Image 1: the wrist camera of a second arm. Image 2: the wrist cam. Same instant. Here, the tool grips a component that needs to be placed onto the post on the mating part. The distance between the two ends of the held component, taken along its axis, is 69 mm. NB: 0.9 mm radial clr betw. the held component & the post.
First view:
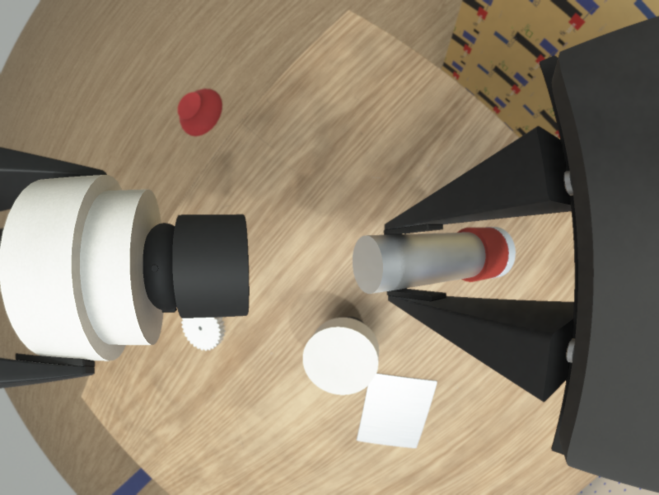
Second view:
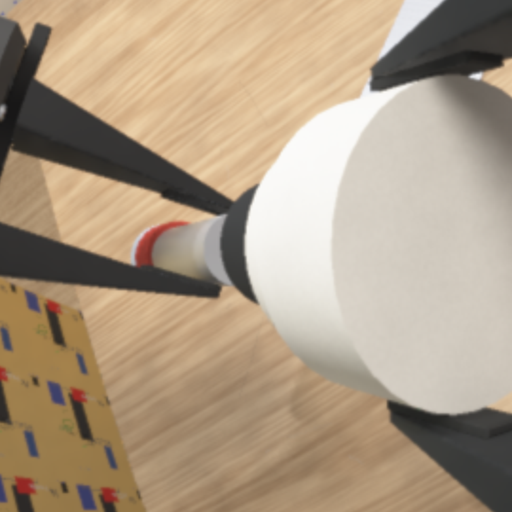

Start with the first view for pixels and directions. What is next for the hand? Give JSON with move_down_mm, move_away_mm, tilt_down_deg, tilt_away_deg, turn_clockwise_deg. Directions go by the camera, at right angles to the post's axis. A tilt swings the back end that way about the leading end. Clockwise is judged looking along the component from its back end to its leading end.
{"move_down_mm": 3.0, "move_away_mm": 8.7, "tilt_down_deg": 2, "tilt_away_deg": -4, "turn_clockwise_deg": 0}

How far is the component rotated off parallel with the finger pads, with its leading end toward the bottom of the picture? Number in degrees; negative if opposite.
0

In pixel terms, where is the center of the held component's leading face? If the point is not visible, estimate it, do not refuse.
(244, 265)

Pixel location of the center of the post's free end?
(366, 264)

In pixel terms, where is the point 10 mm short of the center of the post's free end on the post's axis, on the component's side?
(344, 266)

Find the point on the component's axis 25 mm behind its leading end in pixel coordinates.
(167, 266)

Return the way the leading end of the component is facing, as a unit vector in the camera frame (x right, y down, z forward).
[0.94, -0.02, 0.35]

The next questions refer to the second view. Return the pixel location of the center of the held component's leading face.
(278, 244)

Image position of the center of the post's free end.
(238, 249)

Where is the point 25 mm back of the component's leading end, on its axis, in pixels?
(332, 244)

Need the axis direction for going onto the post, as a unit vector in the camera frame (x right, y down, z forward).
[-0.38, 0.10, 0.92]

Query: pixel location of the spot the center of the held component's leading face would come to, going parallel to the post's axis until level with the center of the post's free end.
(211, 252)

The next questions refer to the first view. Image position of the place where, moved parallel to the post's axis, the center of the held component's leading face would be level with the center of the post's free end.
(377, 255)

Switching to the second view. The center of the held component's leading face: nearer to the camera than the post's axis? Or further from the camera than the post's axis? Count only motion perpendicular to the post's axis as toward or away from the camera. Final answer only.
nearer

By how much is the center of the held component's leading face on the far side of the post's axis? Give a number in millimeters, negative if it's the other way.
-9.2
